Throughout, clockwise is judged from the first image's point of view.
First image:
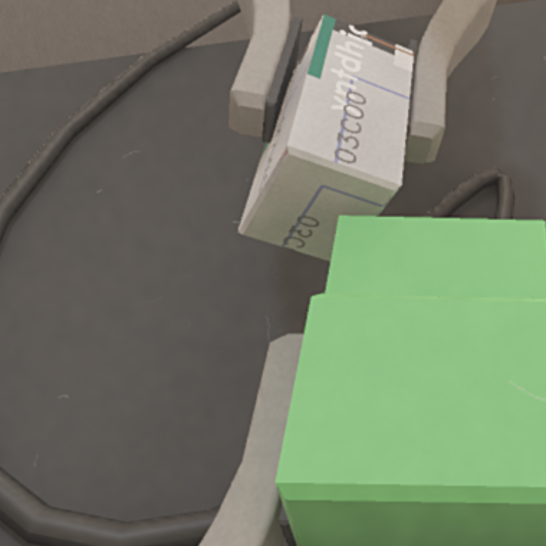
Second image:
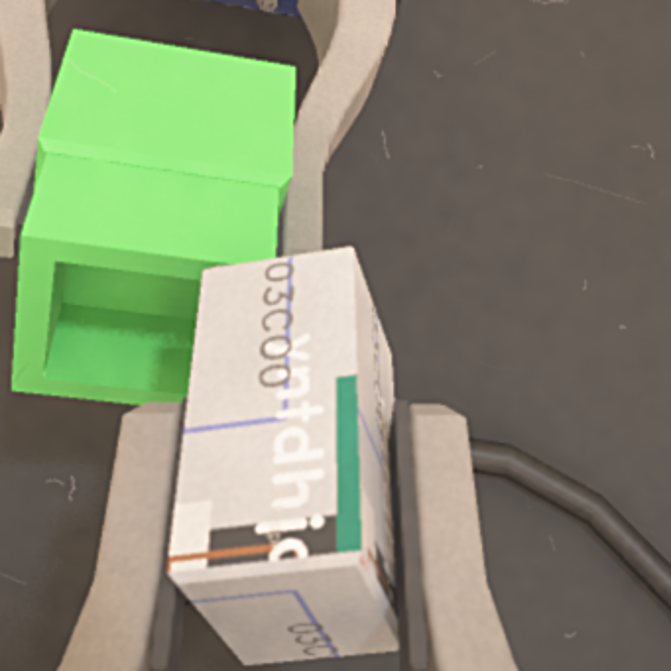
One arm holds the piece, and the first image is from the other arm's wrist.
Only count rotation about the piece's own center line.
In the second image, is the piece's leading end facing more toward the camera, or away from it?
Away

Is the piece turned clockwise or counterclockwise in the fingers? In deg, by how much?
15 deg clockwise
